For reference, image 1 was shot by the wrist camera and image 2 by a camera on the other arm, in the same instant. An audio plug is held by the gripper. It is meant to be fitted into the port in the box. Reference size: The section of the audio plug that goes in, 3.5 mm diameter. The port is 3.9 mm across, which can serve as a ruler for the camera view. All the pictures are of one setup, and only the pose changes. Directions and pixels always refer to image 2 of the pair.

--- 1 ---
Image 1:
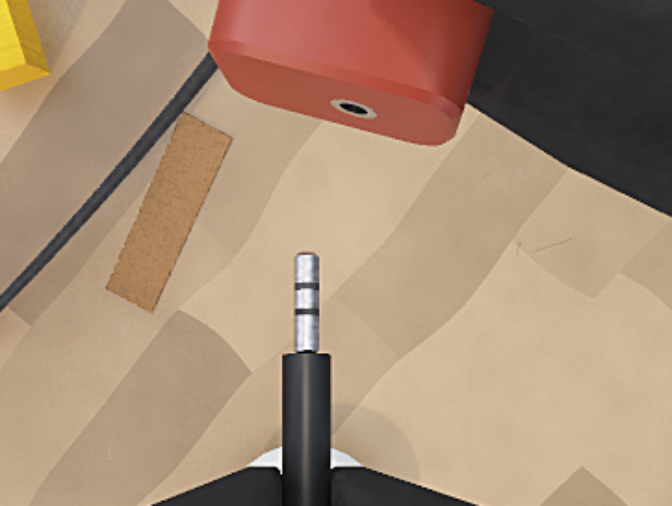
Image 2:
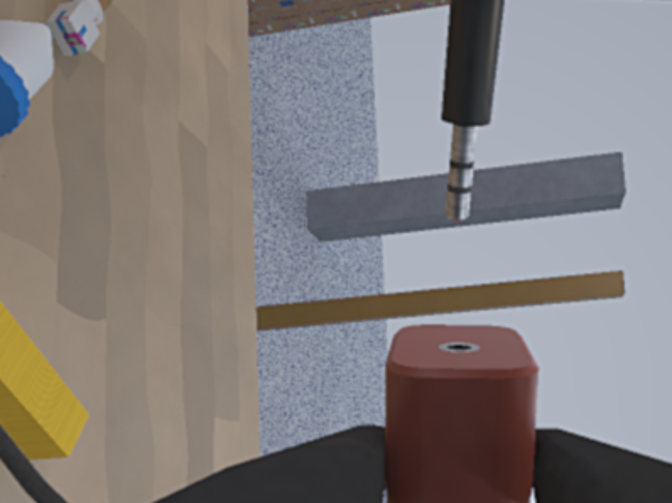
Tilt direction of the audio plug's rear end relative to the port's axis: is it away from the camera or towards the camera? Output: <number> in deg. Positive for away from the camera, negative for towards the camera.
-17
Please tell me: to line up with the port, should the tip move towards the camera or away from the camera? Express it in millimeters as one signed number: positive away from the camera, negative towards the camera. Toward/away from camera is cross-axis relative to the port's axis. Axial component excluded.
-0.8
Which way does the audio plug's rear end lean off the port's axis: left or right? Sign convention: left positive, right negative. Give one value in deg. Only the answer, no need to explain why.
-4
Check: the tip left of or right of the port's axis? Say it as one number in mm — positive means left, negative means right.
0.9
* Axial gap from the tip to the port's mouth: 19.7 mm

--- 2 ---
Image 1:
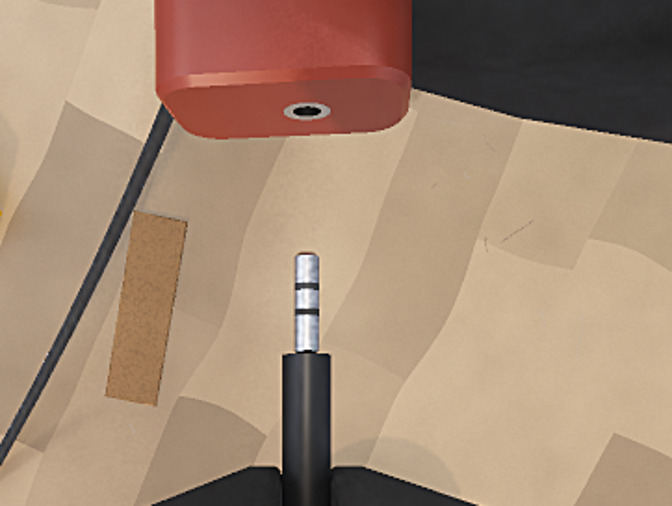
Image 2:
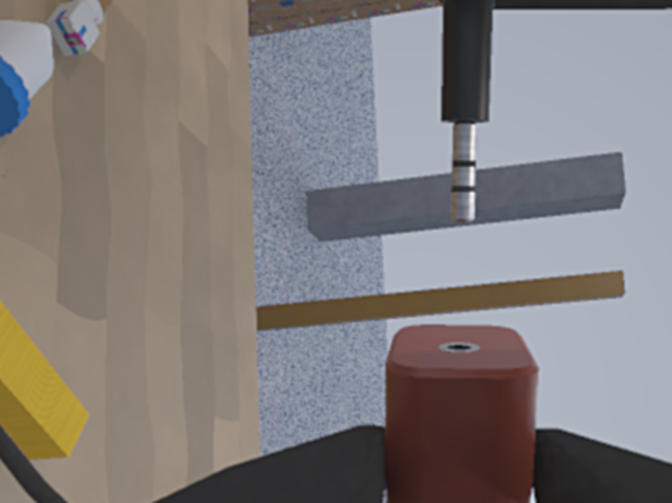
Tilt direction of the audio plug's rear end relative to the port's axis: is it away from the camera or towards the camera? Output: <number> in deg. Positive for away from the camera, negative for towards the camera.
0
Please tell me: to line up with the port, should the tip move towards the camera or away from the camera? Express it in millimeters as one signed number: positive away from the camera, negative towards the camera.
0.0
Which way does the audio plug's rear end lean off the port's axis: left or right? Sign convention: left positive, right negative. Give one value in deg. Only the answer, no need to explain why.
0
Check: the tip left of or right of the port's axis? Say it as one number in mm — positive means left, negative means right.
0.0
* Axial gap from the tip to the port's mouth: 19.3 mm

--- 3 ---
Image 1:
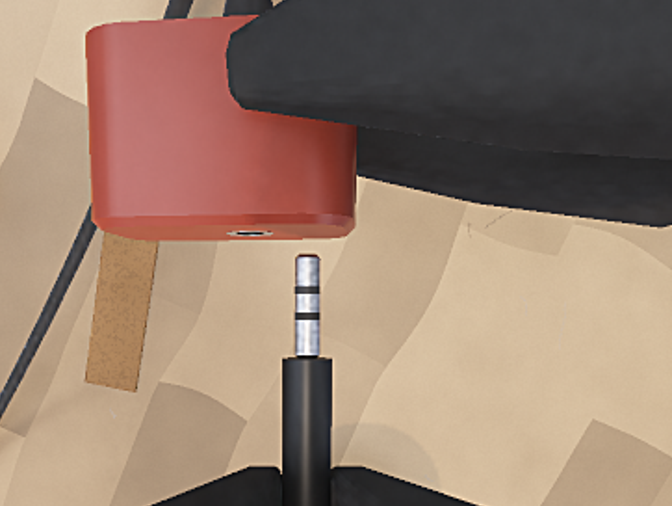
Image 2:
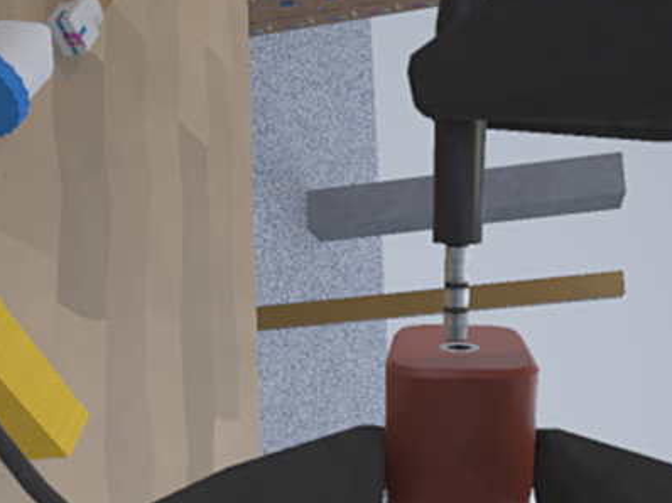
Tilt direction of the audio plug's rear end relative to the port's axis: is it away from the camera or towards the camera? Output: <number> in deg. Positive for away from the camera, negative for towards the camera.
0
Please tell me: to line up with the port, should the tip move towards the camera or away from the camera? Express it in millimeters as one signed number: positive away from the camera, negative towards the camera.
7.7
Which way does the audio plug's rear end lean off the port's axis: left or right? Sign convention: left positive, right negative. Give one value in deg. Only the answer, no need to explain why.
0
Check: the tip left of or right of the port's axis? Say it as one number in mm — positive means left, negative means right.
0.7
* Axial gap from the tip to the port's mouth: 2.8 mm

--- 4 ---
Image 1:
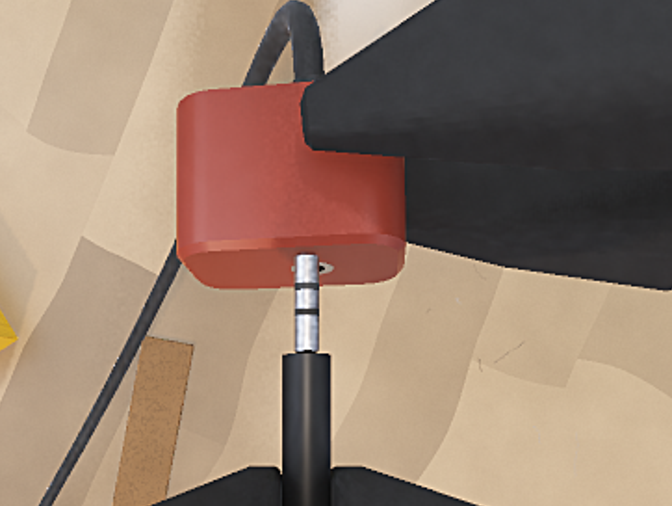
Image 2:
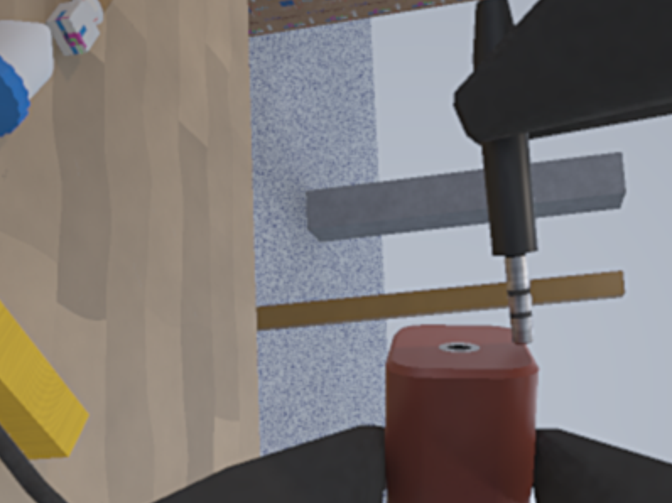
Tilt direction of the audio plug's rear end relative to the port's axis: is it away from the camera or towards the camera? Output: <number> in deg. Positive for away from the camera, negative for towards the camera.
1
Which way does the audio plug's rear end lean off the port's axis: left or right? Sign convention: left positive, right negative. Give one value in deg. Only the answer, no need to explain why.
8
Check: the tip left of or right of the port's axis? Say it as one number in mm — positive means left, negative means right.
-10.0
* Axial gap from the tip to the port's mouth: 0.8 mm
